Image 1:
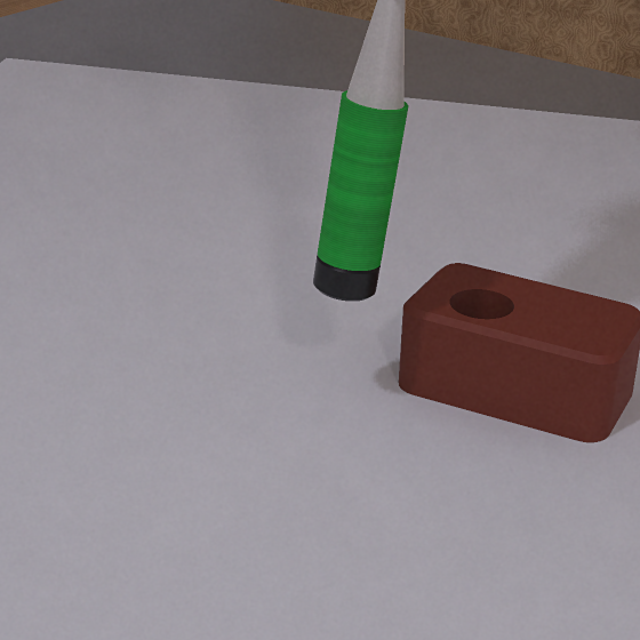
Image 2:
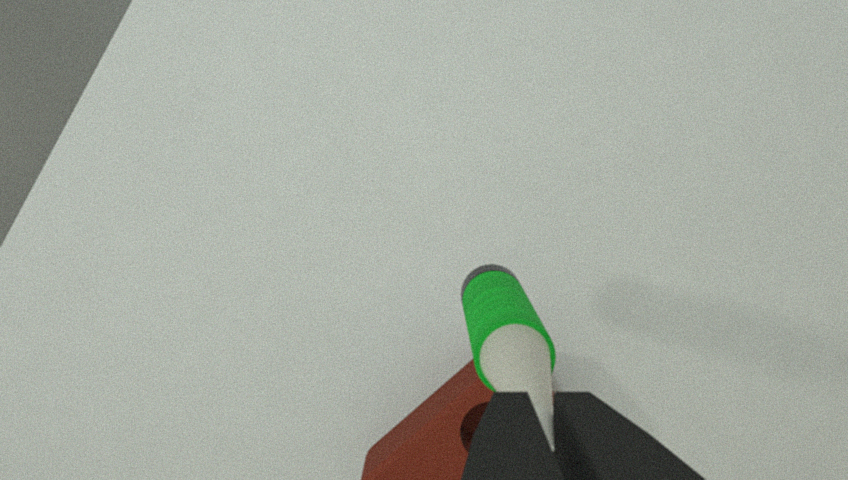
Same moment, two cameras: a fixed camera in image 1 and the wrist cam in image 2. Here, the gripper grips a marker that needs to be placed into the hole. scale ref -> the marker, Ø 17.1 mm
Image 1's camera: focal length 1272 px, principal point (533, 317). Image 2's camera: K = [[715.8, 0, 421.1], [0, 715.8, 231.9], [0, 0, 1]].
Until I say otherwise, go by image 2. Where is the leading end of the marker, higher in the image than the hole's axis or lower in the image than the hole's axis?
higher

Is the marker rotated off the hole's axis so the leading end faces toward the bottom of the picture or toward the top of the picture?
up

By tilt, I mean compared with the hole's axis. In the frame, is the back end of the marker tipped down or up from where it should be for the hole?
down
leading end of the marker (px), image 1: (344, 289)
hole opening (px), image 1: (482, 303)
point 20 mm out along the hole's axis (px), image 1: (487, 241)
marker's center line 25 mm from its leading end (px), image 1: (358, 203)
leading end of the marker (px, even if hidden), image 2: (490, 292)
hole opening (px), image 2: (491, 432)
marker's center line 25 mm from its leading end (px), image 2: (500, 318)
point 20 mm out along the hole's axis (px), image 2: (498, 456)
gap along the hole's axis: 12.4 mm
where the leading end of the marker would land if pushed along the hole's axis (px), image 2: (486, 287)
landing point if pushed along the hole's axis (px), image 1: (342, 329)

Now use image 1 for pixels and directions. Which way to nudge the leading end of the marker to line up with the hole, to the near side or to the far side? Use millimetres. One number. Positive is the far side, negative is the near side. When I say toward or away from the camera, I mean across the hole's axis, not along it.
+21.0

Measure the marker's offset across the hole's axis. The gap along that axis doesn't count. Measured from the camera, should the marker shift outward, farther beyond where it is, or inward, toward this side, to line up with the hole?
Outward
